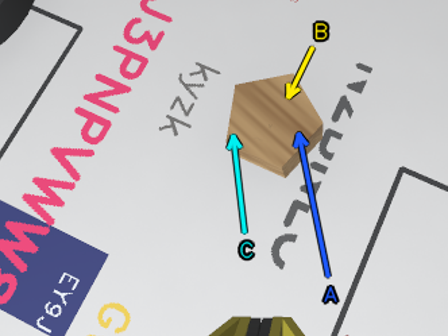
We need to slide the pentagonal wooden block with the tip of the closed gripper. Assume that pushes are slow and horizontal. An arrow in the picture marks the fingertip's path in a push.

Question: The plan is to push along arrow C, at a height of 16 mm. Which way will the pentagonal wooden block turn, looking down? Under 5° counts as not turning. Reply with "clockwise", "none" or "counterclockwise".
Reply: clockwise
